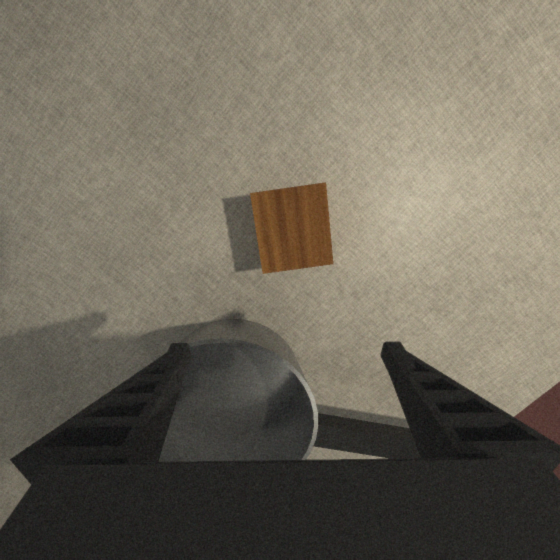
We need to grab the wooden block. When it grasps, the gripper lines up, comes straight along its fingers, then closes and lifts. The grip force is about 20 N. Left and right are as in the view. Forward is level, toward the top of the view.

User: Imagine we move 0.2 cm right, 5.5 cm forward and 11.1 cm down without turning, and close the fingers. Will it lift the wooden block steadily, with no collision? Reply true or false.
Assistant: true
